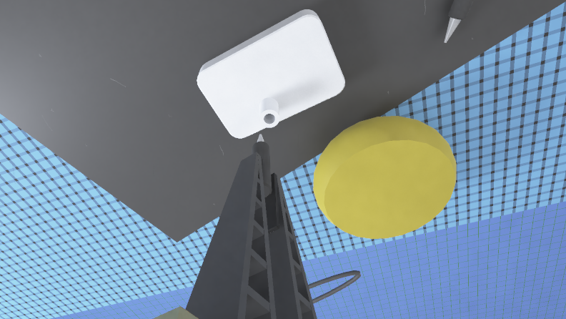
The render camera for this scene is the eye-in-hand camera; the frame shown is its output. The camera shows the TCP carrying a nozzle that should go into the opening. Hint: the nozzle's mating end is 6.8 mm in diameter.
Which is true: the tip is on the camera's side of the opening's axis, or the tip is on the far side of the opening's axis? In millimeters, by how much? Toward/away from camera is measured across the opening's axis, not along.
7 mm to the far side
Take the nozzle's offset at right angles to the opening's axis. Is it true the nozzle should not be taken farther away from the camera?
Yes
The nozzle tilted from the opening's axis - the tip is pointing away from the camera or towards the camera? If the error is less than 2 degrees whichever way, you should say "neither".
neither
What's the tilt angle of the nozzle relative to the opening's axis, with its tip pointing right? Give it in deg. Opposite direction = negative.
-1
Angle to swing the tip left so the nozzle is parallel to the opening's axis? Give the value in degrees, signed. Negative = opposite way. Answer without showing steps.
-1
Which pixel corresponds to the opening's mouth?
[269, 118]
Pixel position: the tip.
[260, 134]
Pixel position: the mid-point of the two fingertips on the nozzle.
[261, 170]
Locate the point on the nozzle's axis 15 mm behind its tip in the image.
[260, 147]
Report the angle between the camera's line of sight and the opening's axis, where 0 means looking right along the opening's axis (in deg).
28
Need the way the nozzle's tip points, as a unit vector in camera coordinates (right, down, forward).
[-0.01, -0.60, 0.80]
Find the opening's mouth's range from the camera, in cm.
23.1 cm
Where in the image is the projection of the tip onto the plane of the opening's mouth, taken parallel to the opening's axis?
[260, 128]
